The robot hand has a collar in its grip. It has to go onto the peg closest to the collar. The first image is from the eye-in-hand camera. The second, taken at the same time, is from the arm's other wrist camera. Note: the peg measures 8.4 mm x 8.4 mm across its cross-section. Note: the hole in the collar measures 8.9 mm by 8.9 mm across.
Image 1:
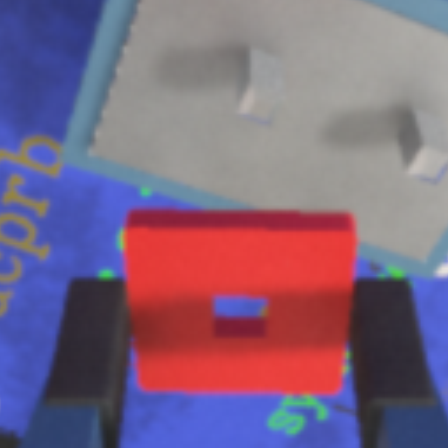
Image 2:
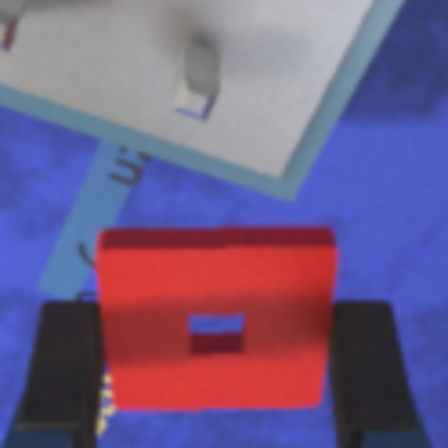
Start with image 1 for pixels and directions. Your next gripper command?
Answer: Roll the collar 21.6° clockwise, as seen from its rear end. Shift the collar 4 mm to the right and 2 mm further from the camera. Then push it straight on.

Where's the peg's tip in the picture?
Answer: (260, 109)

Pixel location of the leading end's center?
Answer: (240, 296)

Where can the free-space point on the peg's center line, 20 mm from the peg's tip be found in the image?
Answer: (262, 161)

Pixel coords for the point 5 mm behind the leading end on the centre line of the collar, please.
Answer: (239, 316)

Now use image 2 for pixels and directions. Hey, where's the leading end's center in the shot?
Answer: (216, 312)

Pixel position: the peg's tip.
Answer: (195, 103)

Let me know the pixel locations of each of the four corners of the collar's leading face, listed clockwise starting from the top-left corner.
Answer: (96, 227), (335, 223), (316, 383), (115, 387)

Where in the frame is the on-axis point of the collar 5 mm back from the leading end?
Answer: (216, 333)

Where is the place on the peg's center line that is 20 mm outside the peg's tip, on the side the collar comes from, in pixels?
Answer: (193, 155)

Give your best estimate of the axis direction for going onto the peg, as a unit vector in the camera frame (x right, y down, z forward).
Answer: [0.00, -0.69, 0.72]

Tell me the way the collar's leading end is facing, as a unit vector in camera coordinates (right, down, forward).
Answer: [-0.02, -0.71, 0.71]

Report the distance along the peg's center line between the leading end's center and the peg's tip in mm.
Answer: 63 mm

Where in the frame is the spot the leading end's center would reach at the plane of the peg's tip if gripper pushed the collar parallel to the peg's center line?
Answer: (216, 113)

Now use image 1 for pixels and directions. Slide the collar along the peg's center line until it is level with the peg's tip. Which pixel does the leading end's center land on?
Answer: (240, 100)

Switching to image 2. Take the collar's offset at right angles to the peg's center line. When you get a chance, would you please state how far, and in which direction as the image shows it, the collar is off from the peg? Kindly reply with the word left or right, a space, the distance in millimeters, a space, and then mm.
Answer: right 5 mm

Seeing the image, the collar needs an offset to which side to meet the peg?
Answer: The left
